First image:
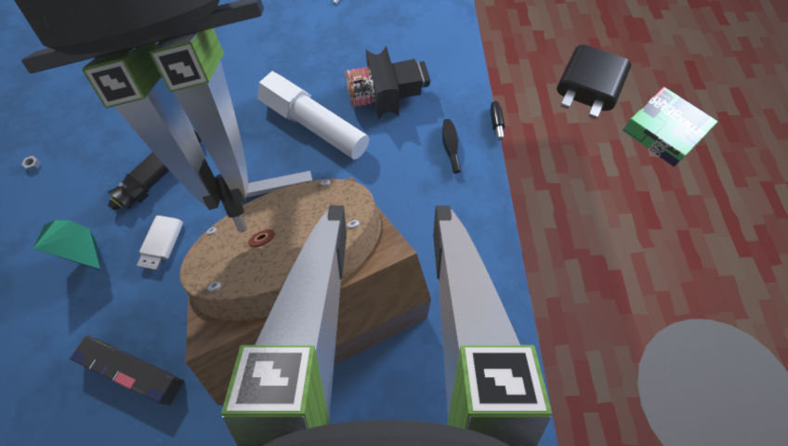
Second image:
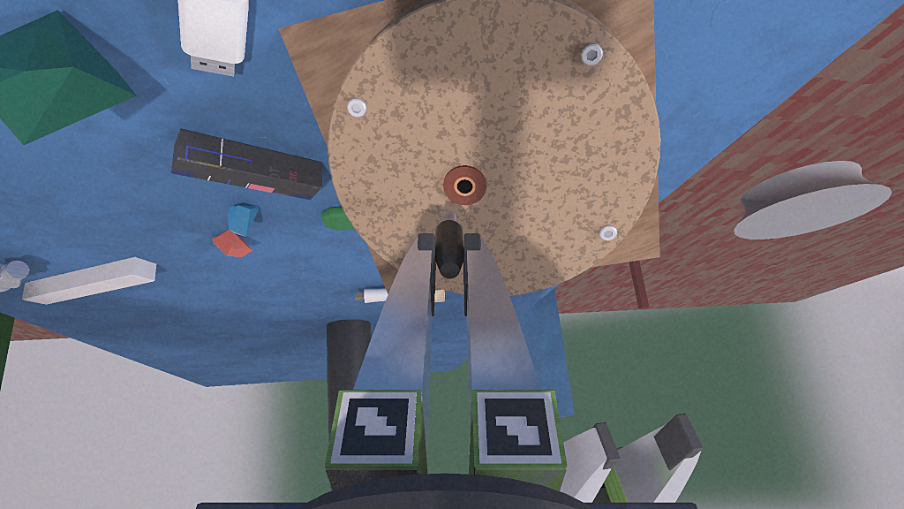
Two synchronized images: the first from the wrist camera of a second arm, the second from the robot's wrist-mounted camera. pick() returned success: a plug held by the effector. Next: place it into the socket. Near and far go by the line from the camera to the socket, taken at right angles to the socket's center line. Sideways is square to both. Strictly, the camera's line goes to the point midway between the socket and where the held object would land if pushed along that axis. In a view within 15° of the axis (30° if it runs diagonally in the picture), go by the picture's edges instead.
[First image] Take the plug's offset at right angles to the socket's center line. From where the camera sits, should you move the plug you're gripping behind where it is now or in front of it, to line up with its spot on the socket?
Behind
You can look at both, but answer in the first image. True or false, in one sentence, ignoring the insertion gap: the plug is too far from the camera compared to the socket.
False, it is not too far from the camera.
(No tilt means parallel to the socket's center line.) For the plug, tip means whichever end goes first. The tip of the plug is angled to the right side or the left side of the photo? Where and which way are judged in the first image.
It is angled to the left side.
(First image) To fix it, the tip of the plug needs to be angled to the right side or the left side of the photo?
It needs to be angled to the right side.
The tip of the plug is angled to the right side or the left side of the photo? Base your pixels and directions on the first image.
It is angled to the left side.
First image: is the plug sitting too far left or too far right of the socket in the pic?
too far left
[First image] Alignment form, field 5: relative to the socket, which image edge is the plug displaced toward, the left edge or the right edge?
Left edge
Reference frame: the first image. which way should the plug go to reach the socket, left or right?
right
